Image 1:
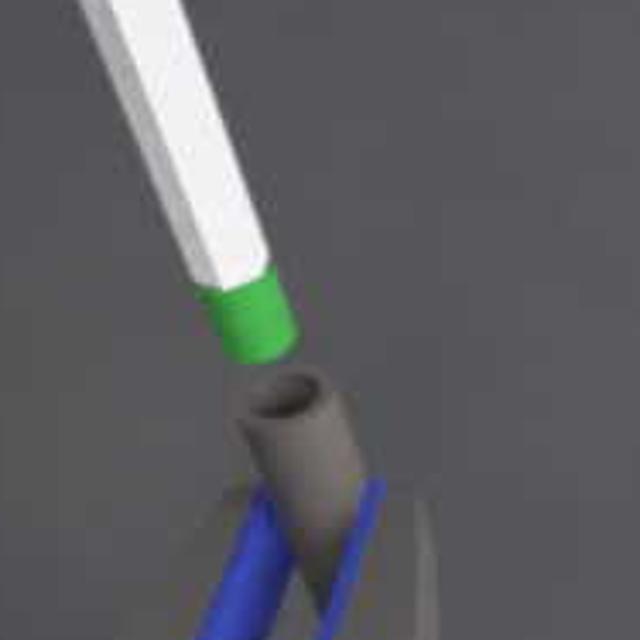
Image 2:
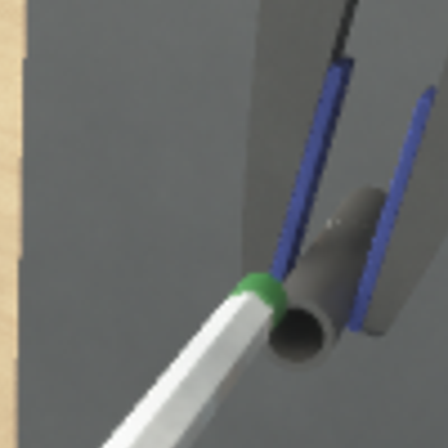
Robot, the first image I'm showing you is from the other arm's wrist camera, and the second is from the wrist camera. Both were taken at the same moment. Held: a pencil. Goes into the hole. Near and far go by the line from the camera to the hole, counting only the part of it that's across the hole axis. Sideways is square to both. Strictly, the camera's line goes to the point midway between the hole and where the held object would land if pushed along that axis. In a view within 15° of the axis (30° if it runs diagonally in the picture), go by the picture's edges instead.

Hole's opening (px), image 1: (283, 395)
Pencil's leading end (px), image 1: (262, 348)
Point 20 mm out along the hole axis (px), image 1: (230, 253)
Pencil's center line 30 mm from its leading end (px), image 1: (161, 83)
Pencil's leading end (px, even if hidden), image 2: (263, 297)
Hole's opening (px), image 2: (295, 334)
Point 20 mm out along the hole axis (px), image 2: (268, 378)
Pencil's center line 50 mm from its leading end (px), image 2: (173, 415)
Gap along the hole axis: 14.0 mm
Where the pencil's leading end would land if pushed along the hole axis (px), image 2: (283, 270)
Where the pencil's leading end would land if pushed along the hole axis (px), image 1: (298, 445)

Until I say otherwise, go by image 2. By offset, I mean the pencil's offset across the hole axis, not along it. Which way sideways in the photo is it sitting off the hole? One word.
left

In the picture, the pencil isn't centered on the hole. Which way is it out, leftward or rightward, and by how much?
Leftward, 1.5 mm

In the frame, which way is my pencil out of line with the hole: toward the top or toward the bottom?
top
